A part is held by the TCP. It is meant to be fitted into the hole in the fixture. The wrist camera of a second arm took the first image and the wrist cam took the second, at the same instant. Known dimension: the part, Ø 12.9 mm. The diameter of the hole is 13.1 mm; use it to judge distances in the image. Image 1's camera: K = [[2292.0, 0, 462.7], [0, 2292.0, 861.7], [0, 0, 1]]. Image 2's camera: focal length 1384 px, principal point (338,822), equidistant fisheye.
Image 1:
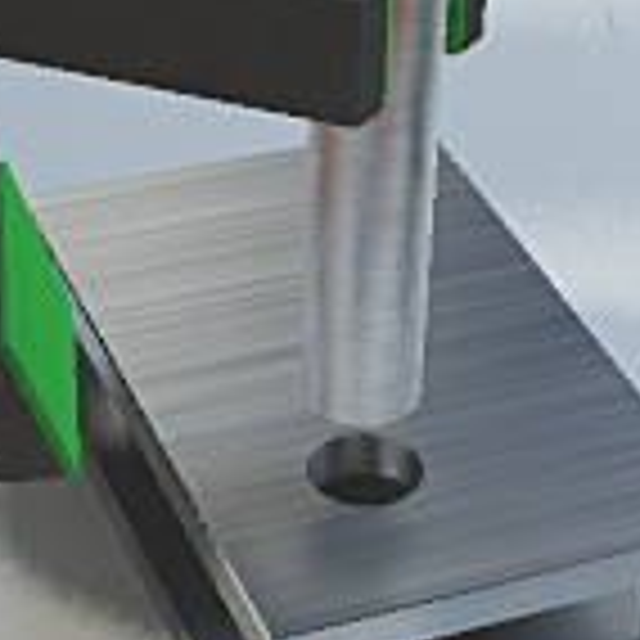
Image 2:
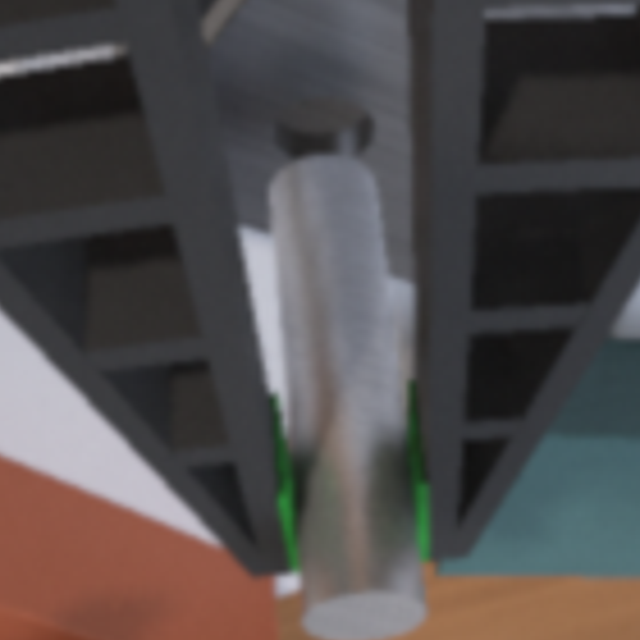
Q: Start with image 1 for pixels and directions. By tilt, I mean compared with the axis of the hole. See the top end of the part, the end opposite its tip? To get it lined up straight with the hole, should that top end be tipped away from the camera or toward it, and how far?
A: Toward the camera, 2.2 degrees.
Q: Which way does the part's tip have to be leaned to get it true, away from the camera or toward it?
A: Away
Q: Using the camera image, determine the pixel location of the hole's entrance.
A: (365,469)
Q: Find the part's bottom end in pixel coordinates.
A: (360,391)
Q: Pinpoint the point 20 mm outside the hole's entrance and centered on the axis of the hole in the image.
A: (370,317)
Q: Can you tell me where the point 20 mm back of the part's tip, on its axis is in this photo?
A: (368,225)
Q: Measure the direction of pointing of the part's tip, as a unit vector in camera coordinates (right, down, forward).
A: [-0.07, 0.70, 0.71]
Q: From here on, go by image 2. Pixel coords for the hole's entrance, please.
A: (323,131)
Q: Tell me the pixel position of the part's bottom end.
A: (322,190)
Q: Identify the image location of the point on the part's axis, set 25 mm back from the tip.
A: (339,355)
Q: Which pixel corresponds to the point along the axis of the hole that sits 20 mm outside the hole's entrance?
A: (329,252)
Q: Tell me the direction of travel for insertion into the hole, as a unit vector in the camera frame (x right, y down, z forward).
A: [-0.04, -0.97, 0.24]
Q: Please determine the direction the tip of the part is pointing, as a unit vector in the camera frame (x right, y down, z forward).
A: [-0.08, -0.97, 0.25]
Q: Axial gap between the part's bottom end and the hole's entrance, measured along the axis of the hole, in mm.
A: 10.5 mm
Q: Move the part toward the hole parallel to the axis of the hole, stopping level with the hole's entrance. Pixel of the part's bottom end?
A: (319,128)
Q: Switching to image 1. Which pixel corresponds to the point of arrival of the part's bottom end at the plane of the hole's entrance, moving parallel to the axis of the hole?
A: (358,469)
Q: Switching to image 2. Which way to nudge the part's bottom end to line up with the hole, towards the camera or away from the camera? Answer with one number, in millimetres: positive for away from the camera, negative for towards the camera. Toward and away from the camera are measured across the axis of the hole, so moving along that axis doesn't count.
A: 0.6
